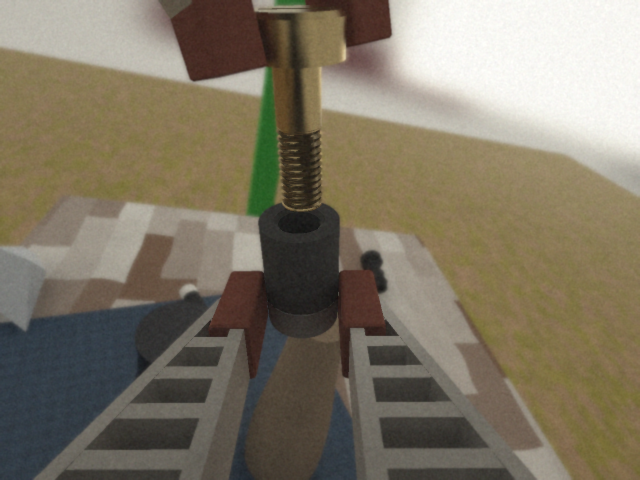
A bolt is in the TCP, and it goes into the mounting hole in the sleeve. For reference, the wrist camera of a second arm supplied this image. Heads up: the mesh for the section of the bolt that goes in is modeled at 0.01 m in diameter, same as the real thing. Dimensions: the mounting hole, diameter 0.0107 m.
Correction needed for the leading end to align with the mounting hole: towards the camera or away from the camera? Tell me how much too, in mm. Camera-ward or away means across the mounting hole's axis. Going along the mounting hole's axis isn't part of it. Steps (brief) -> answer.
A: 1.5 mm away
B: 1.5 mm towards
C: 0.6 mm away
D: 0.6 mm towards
Leading end at (302, 202), mounting hole at (299, 219)
Gap along the axis ≈ 5.6 mm
Pushed straight in, it lands at (302, 222)
Its miss has a component of 3.2 px towards the camera
Scale that way ≈ 2.13 px/mm
Offset = 3.2 / 2.13 = 1.5 mm
Answer: A
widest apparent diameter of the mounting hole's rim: 43 px
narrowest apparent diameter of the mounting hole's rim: 22 px
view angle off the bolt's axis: 61°
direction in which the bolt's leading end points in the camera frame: [0.01, 0.82, 0.57]
